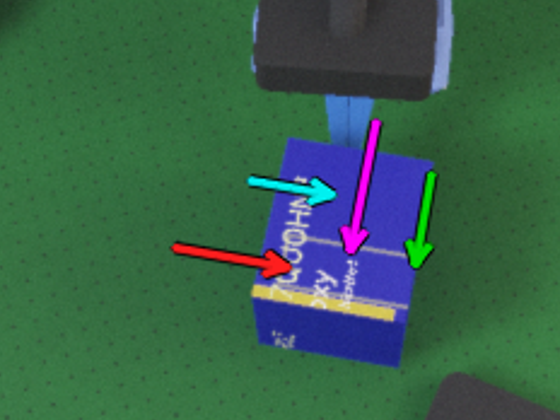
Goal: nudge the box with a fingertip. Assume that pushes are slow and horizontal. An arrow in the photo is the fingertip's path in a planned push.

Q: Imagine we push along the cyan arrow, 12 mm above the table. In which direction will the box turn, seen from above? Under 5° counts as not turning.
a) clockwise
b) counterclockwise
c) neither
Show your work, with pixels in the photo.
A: The push goes from (251, 180) to (331, 194).
In the photo, it goes mostly right.
The center of mass is at (344, 254). Projected to the push's height, it's at (343, 270).
The push's line passes above the center of mass.
Pushing right, above the center of mass, turns it clockwise.
Answer: a
